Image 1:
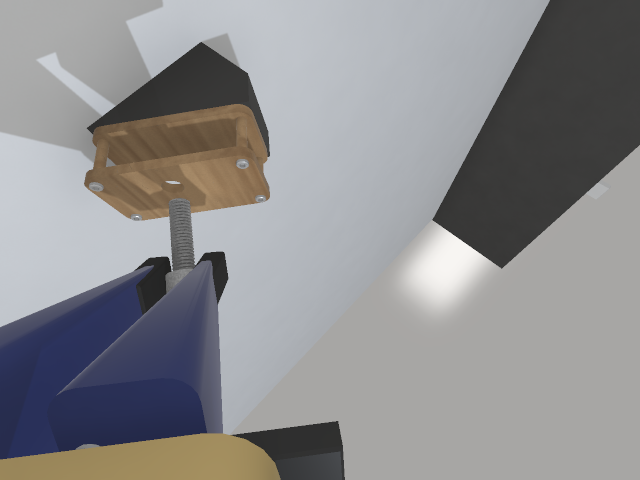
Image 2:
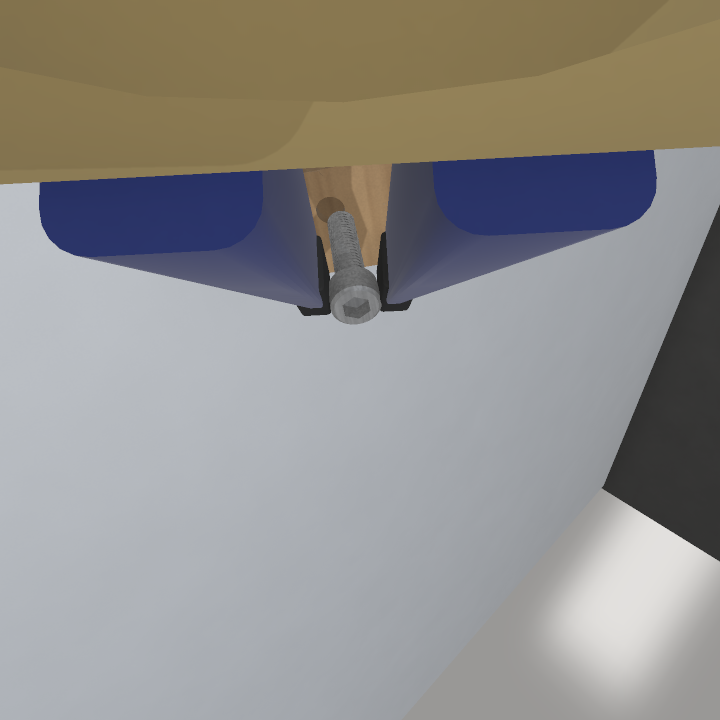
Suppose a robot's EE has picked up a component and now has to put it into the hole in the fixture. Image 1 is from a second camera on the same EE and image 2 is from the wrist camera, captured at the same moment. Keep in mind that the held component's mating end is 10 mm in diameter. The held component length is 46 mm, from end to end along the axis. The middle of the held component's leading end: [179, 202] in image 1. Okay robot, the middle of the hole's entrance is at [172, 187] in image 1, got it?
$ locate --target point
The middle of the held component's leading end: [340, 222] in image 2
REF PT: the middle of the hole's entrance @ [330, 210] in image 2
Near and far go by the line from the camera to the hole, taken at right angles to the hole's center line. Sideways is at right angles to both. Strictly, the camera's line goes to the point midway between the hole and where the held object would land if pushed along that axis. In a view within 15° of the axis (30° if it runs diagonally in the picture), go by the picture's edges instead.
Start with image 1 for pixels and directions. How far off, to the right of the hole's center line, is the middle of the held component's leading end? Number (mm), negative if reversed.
3
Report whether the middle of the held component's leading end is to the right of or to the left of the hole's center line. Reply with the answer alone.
Right
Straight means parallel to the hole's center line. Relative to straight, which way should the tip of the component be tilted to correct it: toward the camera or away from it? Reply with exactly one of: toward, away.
away
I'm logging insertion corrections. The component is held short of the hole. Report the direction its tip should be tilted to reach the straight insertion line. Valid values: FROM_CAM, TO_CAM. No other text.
FROM_CAM
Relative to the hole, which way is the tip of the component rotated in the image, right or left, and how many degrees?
Left, 6 degrees
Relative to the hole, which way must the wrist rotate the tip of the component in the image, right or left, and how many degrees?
Right, 6 degrees
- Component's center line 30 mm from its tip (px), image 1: [183, 261]
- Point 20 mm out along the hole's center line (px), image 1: [170, 223]
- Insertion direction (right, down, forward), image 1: [-0.11, -0.91, 0.40]
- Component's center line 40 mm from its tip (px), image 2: [354, 294]
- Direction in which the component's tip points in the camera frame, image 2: [-0.13, -0.74, 0.66]
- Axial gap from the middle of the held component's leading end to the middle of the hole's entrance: 9 mm
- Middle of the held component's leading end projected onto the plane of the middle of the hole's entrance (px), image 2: [340, 209]
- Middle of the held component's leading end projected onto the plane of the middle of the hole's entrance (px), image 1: [180, 186]
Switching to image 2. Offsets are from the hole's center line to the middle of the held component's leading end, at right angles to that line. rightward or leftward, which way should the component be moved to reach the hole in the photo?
leftward
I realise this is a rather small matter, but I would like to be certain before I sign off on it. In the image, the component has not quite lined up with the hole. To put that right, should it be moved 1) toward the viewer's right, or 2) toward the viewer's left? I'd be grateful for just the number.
2
